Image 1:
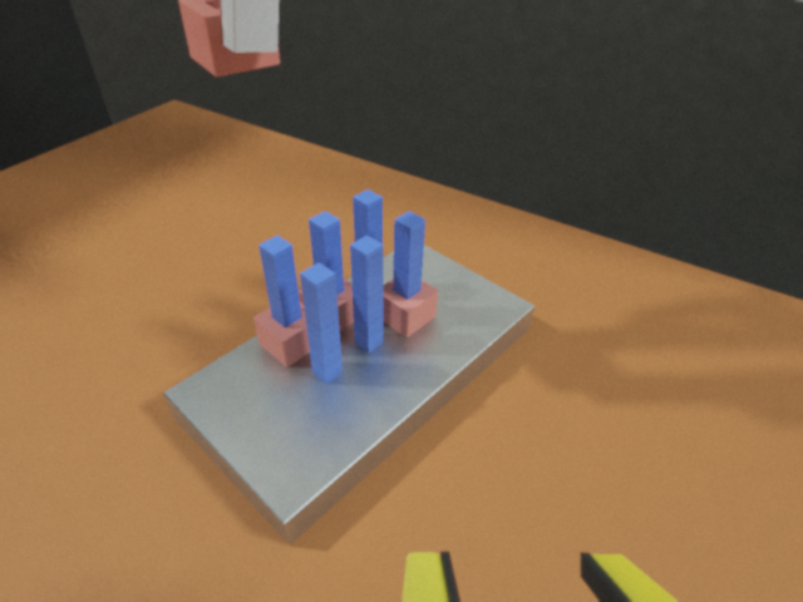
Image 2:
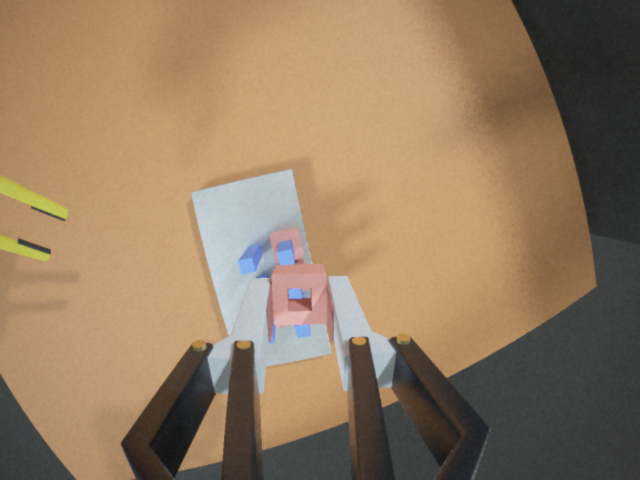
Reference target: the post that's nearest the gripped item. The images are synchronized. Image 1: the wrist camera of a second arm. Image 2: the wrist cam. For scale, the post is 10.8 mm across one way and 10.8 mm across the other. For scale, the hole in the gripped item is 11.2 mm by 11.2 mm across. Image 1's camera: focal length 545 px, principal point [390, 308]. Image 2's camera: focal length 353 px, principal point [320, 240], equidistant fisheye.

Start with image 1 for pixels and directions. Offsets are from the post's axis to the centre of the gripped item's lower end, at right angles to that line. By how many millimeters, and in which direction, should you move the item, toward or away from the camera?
8 mm toward the camera

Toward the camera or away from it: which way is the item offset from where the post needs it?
Away

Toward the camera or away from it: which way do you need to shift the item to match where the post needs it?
Toward

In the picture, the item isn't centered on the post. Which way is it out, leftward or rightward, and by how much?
Leftward, 4 mm

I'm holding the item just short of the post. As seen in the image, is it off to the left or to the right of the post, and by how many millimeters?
To the left, 4 mm

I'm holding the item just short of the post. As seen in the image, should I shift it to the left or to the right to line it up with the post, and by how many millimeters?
To the right, 4 mm
